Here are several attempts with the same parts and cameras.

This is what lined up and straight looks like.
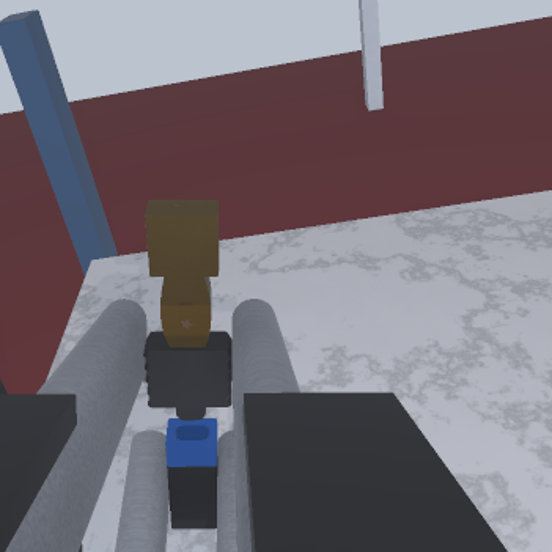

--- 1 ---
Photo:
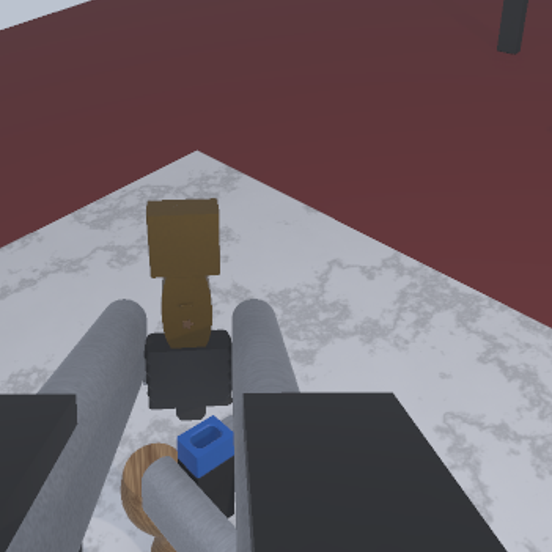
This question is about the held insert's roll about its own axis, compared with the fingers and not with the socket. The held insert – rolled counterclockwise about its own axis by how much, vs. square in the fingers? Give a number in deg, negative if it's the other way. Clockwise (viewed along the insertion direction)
4.4

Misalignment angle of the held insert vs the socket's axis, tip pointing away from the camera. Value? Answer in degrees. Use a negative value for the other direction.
0.0

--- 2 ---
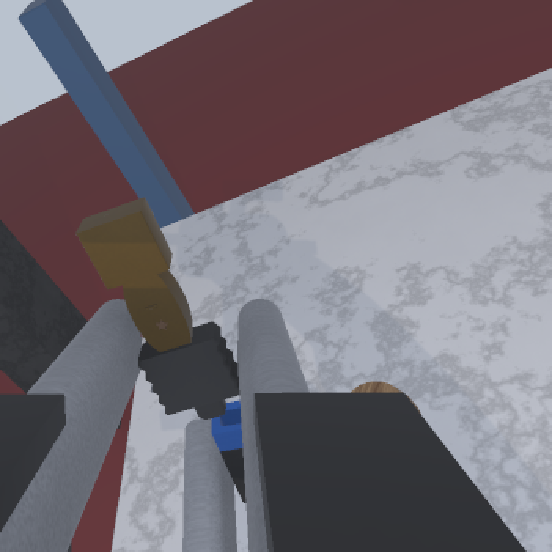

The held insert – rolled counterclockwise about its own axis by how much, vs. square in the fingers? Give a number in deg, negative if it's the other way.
-1.8

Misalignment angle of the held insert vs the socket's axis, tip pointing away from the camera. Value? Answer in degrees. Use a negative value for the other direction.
-9.2

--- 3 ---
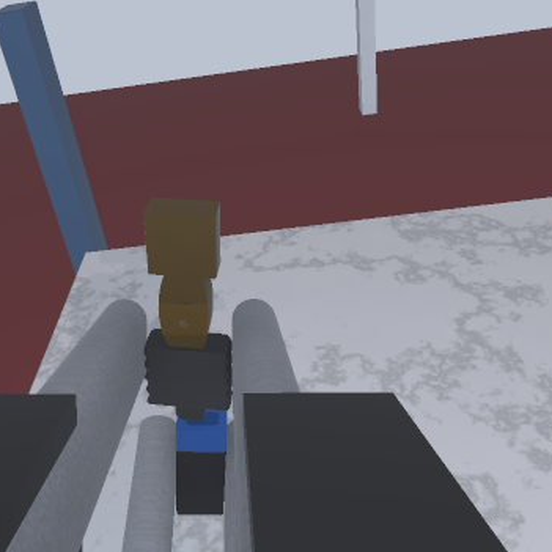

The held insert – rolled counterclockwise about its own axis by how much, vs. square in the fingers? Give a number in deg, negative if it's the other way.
-7.6

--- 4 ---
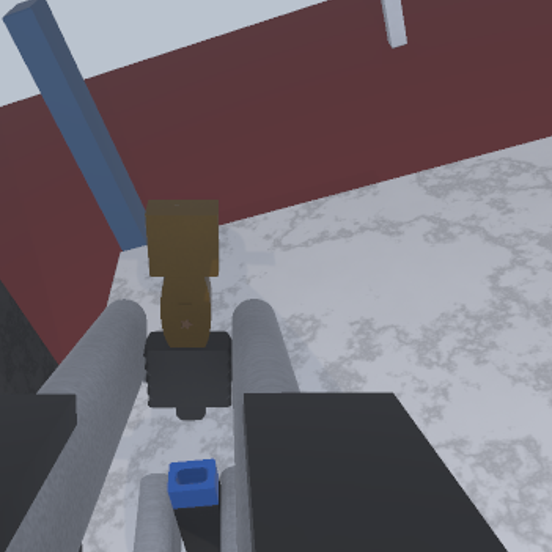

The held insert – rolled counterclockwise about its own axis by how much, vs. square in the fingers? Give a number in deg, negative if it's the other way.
0.0

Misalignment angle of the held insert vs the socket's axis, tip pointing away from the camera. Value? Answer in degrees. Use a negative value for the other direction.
-2.1

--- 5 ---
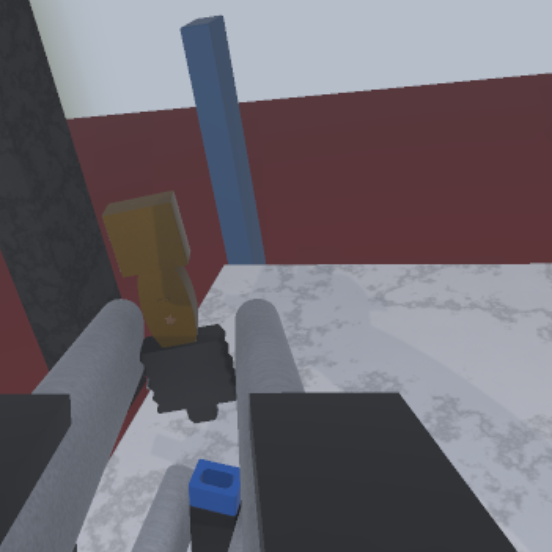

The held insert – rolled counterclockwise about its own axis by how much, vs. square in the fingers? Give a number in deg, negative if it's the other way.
-1.8

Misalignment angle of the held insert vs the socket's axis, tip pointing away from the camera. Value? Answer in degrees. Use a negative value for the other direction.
-5.3
